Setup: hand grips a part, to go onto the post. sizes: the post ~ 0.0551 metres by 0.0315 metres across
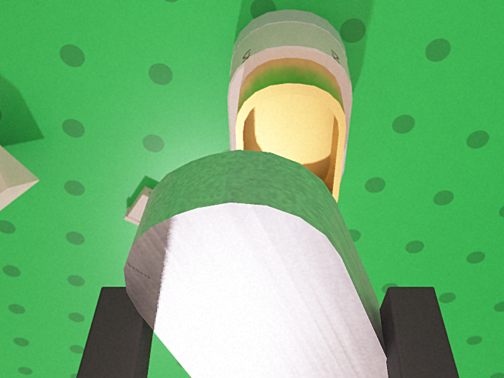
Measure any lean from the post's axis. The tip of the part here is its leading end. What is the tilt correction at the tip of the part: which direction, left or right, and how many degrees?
Left, 1.7°
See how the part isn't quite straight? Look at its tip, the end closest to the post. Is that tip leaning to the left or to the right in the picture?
Right
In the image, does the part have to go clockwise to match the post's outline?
Yes.
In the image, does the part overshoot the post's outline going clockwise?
No.
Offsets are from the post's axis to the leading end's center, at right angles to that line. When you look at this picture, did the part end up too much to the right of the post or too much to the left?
left
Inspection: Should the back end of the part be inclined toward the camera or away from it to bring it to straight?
The back end should be inclined 3.9° away from the camera.
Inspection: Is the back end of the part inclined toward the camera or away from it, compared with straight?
The back end is inclined 3.9° toward the camera.
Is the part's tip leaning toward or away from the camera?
It's leaning away from the camera.
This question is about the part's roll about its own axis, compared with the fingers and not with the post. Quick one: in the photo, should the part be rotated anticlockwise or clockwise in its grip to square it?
It should be rotated clockwise in its grip.
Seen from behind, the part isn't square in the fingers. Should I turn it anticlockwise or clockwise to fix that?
clockwise
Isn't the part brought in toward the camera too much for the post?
Yes
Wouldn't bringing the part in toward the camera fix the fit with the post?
No
